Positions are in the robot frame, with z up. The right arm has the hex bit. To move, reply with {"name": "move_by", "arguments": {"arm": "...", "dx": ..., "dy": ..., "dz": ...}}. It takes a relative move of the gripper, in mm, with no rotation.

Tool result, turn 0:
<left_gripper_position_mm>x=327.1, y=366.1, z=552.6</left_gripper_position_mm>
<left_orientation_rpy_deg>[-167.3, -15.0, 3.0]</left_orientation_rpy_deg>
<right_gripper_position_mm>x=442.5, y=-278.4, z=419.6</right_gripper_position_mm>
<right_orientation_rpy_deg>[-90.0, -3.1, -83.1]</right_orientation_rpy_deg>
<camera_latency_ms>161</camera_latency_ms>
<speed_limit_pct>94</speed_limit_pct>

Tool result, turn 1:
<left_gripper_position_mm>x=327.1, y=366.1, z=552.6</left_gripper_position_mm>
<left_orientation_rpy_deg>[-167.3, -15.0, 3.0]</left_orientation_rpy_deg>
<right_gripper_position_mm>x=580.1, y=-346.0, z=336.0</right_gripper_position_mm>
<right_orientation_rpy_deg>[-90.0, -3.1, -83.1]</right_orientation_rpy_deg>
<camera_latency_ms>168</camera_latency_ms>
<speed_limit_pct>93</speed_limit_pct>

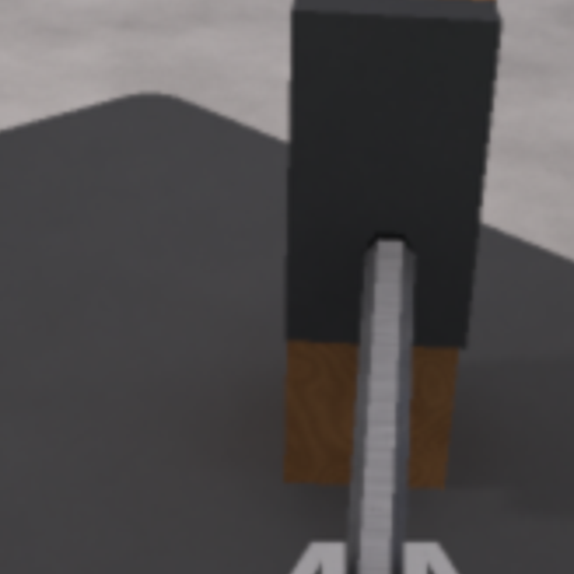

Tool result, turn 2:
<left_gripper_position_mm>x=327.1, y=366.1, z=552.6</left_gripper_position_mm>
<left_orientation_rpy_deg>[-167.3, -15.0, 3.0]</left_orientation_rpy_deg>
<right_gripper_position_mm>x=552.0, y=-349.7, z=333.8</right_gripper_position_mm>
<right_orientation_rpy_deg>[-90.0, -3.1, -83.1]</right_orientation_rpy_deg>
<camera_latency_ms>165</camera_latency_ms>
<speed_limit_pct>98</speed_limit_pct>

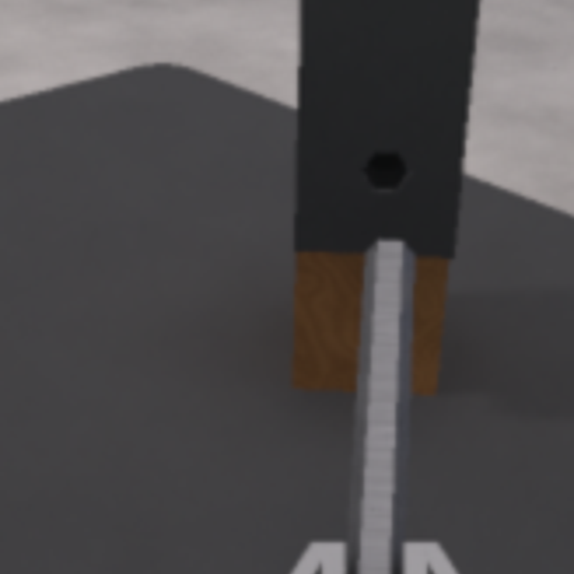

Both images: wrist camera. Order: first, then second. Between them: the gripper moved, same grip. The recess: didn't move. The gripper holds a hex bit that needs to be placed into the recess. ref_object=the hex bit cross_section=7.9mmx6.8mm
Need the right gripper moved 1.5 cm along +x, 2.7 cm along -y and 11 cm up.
{"name": "move_by", "arguments": {"arm": "right", "dx": 15.0, "dy": -27.0, "dz": 110.0}}
